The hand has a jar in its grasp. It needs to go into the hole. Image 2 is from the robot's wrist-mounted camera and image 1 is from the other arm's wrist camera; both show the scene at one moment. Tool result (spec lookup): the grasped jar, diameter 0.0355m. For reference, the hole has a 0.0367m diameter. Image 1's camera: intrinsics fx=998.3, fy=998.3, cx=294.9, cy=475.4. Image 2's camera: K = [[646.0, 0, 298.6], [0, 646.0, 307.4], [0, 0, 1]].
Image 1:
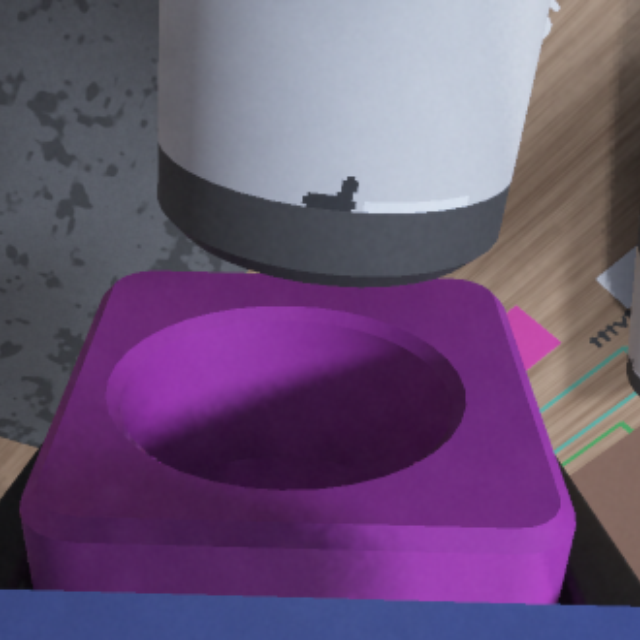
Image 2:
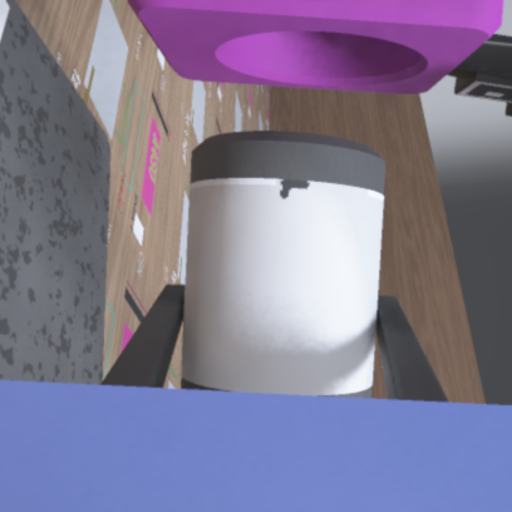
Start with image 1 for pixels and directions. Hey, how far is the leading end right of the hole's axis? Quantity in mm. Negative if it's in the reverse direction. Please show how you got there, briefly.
Leading end at [327, 222], hole at [286, 384]
Gap along the axis ≈ 16.7 mm
Pushed straight in, it lands at [321, 362]
Its miss has a component of 34.5 px right
Scale that way ≈ 8.87 px/mm
Offset = 34.5 / 8.87 = 3.9 mm
Answer: 3.9
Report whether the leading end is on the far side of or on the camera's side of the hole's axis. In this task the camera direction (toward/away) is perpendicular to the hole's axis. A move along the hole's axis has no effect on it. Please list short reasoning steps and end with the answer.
Image 1: leading end at [327, 222], hole at [286, 384]
Image 2: leading end at [289, 149], hole at [321, 62]
Let g be the gap along the axis, d the offset away from image 1's camera, and s the offset to the right in image 1
s ≈ 3.9 mm
In image 1 it looks 17.0 mm out along the axis: 0.86 g + 0.5 d - 0.01 s = 17.0
In image 2 it looks -5.0 mm across the axis (right is positive): -1.0 d + 0.06 s = -5.0
Solving: g = 16.8 mm, d = 5.2 mm
Answer: Far side
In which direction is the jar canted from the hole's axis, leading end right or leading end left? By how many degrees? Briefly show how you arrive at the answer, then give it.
Leading end at [327, 222]
10 mm back along its center line: [338, 126]
If it were straight, that would be at [331, 126]
The difference has a component of 7.2 px right
At about 10.07 px/mm, that's 7.2 / 10.07 = 0.7 mm
Its rear end leans asin(0.7 / 10) = 4° that way, so its leading end points left
Answer: 4 degrees left
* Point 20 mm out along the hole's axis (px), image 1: [289, 209]
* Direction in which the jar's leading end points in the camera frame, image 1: [-0.09, 0.81, 0.58]
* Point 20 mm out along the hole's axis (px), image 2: [315, 171]
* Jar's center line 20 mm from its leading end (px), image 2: [283, 258]
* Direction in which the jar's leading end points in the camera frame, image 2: [0.06, -1.00, -0.06]
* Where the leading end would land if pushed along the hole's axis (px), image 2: [294, 55]
